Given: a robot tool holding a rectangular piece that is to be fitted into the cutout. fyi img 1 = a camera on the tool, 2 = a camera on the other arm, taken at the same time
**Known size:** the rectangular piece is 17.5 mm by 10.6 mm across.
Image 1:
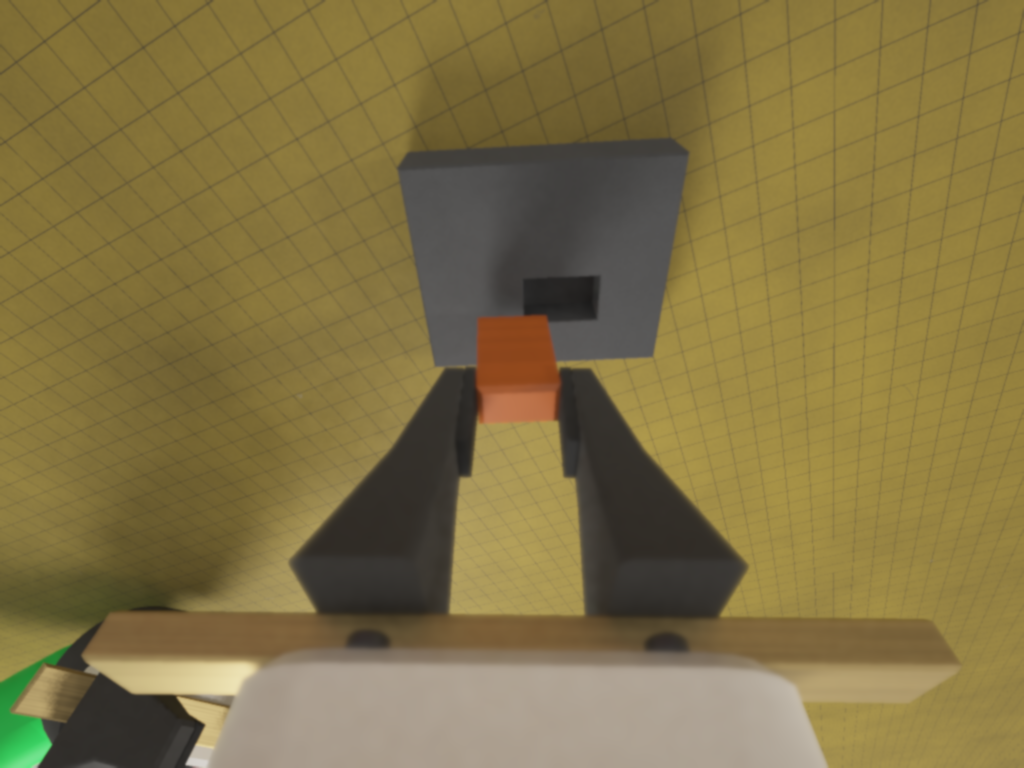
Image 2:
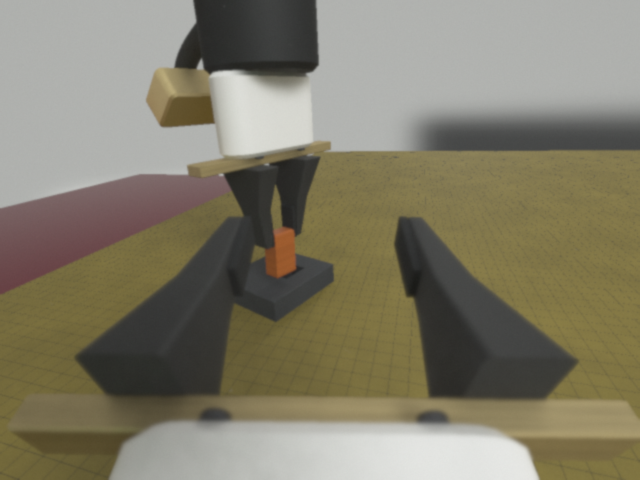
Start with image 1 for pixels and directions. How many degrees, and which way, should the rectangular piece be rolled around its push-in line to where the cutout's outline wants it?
2° counterclockwise.
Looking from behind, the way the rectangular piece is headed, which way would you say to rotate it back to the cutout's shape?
Counterclockwise.
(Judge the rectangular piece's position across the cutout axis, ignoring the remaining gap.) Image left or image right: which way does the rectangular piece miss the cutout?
Image left
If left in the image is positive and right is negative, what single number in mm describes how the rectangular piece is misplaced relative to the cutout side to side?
+14 mm
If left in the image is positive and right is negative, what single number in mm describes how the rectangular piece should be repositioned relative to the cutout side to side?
-14 mm
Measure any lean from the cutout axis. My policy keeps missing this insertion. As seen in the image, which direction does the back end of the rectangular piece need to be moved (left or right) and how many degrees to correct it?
Left, 2 degrees
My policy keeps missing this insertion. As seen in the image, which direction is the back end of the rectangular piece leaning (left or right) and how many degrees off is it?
Right, 2 degrees
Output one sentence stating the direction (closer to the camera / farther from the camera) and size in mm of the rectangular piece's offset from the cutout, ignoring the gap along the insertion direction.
The rectangular piece is 5 mm farther from the camera.
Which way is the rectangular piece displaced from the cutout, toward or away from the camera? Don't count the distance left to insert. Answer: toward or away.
away
